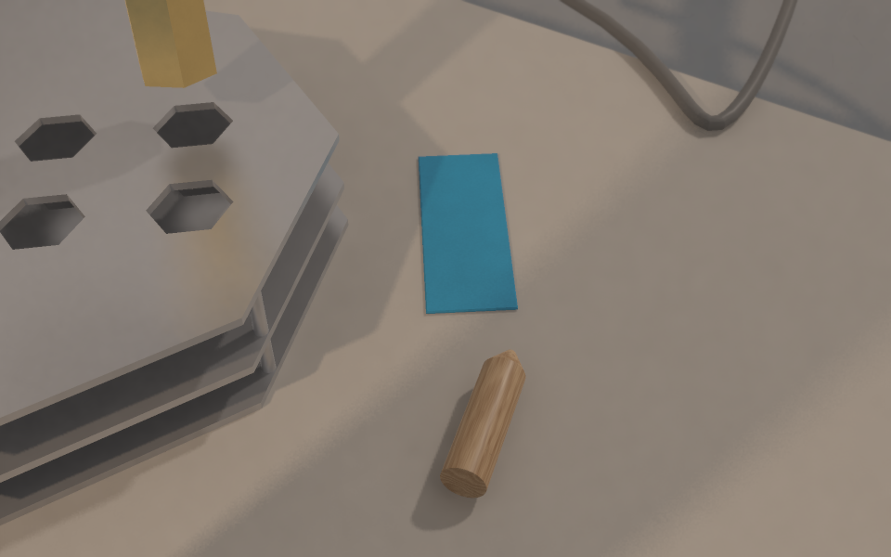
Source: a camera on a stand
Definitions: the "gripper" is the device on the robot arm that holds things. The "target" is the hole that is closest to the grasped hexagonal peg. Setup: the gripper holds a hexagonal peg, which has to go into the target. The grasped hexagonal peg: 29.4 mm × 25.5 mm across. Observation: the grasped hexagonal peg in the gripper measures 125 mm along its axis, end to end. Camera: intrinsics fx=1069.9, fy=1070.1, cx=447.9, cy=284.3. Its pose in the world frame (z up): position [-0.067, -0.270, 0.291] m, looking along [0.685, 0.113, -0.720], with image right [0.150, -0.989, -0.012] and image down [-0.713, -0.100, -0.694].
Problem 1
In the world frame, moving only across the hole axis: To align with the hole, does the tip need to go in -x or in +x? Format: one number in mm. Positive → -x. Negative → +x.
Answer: 2.1

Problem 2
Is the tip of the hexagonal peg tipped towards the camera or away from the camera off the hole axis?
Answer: towards

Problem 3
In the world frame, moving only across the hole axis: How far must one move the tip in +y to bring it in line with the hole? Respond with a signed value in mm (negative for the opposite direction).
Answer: -2.0

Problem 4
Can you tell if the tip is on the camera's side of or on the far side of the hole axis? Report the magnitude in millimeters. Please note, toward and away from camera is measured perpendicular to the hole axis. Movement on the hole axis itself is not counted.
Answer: far side, 2.8 mm

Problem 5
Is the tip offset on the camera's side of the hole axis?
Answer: no

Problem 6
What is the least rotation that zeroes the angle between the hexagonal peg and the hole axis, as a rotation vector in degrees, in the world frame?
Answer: [4, -10, 0]

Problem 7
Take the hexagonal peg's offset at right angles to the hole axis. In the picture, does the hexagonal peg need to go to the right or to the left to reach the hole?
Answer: It needs to go to the right.

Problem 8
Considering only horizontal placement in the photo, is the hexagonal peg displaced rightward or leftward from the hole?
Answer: It's displaced leftward.

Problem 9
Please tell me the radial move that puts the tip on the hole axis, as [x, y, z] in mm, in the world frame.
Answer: [-2.1, -2.0, 0.0]

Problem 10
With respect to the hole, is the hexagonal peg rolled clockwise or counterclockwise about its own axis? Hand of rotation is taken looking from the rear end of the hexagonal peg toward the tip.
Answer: clockwise

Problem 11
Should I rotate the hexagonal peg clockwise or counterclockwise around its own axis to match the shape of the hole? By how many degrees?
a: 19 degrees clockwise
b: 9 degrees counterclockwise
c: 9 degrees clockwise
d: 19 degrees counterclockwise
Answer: d

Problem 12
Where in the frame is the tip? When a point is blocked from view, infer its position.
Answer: [178, 71]

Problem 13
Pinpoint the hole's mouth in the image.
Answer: [193, 124]

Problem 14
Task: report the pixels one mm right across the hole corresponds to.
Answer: 2.7

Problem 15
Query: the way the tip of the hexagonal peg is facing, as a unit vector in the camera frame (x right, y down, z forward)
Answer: [0.05, 0.81, 0.58]

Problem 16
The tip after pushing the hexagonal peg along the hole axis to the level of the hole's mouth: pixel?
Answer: [189, 120]

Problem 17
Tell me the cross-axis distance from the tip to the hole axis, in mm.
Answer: 2.9 mm
